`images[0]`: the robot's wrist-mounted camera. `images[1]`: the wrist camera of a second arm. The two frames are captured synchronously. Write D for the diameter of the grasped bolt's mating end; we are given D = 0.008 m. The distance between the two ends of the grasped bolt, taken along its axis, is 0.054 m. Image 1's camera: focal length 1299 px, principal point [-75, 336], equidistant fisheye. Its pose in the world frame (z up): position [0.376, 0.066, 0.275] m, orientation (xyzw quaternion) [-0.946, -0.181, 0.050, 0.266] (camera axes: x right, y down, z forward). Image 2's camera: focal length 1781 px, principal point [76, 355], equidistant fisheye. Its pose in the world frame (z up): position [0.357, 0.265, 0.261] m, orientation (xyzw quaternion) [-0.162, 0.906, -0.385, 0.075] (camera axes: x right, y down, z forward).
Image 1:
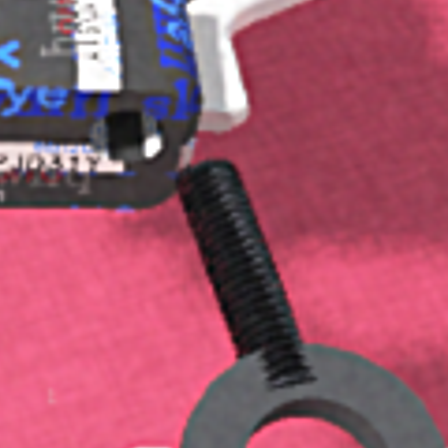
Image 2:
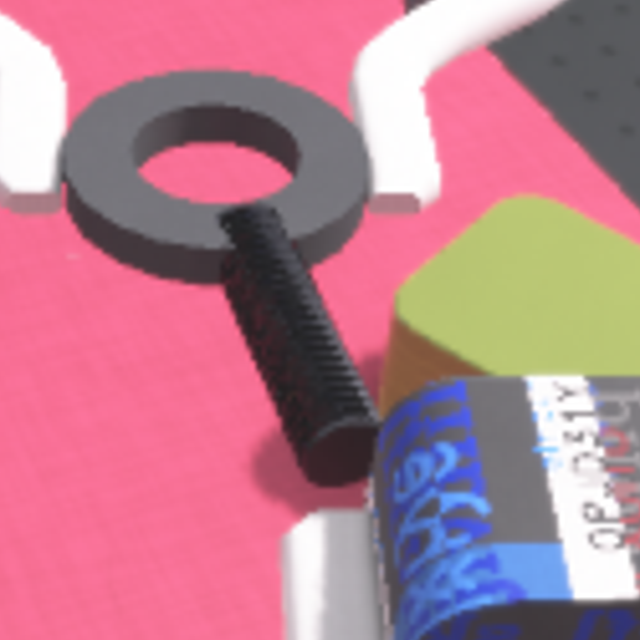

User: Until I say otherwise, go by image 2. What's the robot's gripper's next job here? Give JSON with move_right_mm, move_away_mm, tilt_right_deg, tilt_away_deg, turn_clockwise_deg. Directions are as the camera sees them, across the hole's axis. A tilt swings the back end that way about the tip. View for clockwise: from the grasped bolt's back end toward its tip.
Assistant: {"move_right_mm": 10.7, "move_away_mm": -1.8, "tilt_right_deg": 13, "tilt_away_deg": -2, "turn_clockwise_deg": 0}
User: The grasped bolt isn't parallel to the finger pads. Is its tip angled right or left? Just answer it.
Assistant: Right
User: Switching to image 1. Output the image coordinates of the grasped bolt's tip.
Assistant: [206, 177]
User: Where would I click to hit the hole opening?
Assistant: [126, 136]
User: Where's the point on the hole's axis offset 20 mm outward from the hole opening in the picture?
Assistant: [140, 273]
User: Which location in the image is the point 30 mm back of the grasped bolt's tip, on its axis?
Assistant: [287, 397]
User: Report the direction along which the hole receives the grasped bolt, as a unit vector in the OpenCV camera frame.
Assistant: [0.02, -0.83, 0.56]
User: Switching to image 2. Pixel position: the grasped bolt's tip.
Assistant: [346, 456]
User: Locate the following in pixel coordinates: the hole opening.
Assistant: [479, 441]
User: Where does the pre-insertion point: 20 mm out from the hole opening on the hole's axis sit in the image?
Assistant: [444, 265]
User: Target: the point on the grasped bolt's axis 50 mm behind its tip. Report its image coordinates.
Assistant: [187, 112]
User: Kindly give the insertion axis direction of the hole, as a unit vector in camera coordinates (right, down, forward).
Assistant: [0.00, 0.73, -0.68]
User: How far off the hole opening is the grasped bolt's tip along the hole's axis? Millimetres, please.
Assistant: 2 mm
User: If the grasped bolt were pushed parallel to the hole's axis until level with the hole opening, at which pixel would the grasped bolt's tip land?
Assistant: [349, 476]
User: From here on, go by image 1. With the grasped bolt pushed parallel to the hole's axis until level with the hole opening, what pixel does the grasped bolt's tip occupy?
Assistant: [204, 163]
